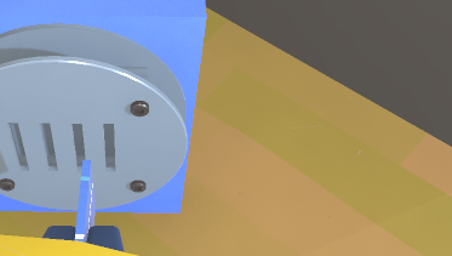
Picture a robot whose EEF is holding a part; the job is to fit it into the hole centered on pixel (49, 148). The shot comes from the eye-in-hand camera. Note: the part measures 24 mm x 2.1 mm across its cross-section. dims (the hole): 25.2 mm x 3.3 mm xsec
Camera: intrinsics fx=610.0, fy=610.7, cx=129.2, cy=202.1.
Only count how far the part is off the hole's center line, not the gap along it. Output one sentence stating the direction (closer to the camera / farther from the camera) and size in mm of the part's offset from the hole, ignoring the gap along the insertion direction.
The part is 21.4 mm closer to the camera.
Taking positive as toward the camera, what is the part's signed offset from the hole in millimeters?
+21.4 mm
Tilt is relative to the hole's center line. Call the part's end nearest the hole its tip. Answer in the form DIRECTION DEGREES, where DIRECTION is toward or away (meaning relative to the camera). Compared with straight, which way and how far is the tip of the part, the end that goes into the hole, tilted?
toward 3
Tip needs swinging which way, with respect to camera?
Away from the camera.
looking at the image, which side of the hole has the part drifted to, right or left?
right
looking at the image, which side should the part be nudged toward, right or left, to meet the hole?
left
